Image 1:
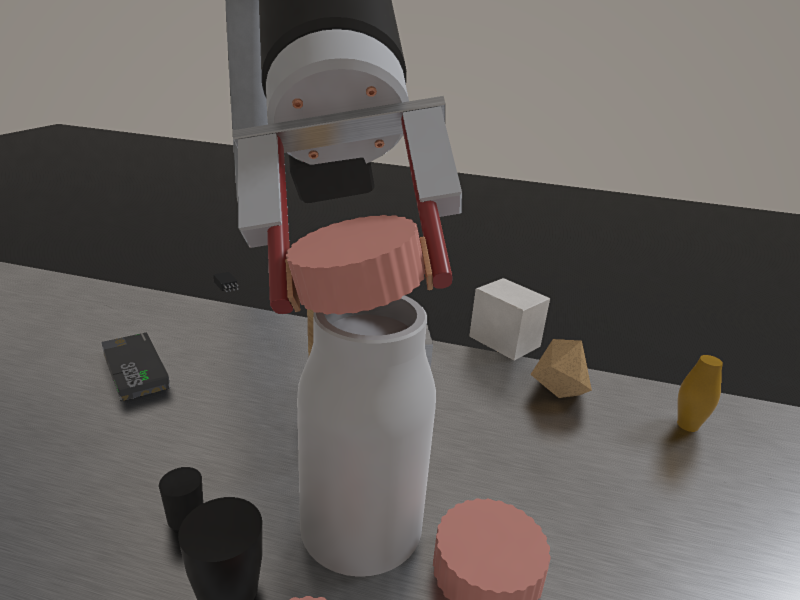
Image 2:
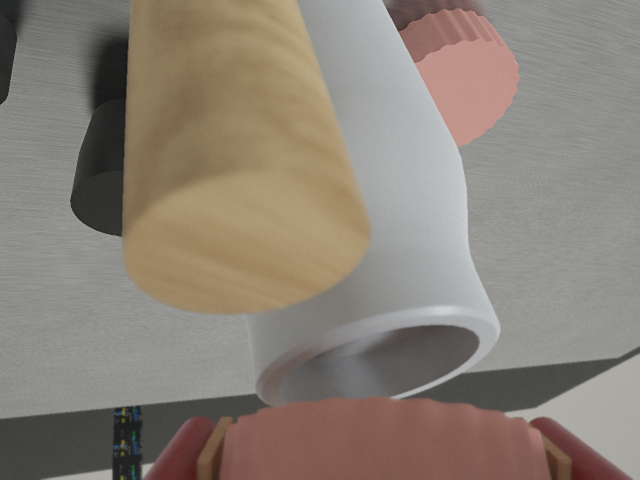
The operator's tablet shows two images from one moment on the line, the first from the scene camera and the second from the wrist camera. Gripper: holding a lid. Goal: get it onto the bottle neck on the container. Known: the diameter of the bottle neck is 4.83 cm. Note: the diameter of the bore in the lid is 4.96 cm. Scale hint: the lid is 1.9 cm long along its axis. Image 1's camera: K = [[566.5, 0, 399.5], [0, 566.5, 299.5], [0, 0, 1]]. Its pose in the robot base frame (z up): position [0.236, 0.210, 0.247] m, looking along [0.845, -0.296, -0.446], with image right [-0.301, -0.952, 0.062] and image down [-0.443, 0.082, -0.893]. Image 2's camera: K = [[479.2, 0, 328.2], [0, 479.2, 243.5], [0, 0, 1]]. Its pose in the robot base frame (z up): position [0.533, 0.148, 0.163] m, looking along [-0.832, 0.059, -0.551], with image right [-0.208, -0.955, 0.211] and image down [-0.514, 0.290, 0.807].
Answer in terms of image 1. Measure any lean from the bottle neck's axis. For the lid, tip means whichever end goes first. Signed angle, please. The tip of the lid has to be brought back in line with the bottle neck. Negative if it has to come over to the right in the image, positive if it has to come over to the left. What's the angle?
14°
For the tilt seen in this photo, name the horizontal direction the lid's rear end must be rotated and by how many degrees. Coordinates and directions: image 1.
Right, 14°
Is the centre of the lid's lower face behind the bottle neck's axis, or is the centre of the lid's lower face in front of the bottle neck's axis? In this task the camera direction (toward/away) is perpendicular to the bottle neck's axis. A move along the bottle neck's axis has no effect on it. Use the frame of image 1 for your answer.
behind
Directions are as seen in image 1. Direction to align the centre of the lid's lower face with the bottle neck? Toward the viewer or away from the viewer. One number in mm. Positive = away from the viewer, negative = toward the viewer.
-1.0
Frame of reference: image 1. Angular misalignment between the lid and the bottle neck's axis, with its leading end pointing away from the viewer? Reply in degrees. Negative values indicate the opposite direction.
-1
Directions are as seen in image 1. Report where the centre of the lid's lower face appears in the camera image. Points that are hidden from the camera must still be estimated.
(362, 282)
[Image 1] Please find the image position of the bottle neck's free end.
(370, 312)
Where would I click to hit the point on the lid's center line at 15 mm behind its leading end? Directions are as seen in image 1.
(354, 249)
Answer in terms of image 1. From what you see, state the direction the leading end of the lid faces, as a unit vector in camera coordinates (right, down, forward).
[0.19, 0.88, 0.44]
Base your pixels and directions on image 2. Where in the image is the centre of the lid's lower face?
(379, 446)
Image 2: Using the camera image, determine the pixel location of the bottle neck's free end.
(380, 371)
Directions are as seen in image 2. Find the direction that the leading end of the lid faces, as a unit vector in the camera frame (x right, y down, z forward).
[0.04, -0.81, 0.58]
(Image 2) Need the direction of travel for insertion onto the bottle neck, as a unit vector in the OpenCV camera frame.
[-0.21, -0.81, 0.55]
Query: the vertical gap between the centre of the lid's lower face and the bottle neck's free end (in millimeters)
13.3 mm
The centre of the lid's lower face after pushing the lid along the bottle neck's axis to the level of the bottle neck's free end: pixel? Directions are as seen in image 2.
(360, 374)
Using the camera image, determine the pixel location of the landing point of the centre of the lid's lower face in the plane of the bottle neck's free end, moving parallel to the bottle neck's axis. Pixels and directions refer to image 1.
(361, 310)
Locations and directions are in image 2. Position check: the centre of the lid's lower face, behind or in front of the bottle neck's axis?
in front
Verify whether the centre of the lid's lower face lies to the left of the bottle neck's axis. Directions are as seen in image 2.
yes
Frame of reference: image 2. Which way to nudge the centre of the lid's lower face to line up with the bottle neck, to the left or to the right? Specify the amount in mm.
right, 3.8 mm
